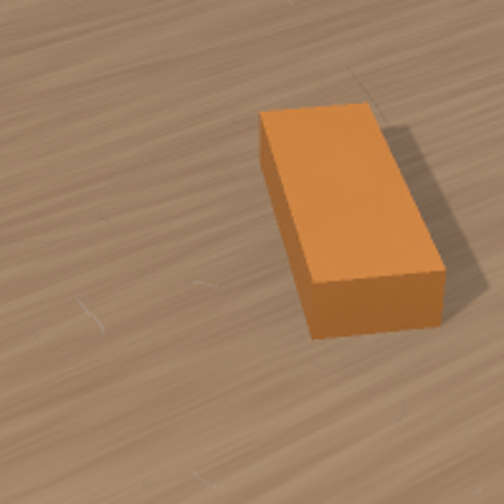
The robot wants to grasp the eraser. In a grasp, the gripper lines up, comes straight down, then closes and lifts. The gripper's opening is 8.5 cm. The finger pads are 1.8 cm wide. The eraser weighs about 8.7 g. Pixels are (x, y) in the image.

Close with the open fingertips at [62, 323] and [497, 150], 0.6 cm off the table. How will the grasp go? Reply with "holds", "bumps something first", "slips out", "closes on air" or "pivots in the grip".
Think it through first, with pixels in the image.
Way in: clear.
The fingers overlap it by 0.5 cm from their tips.
Width at the pads: 2.4 cm
Once gripped, the pads press on it head-on.
Weight: about 8.7 g
Center of mass: [342, 210], 0.1 cm horizontally from the middle of where it's gripped
The pads can hold that.
Answer: holds
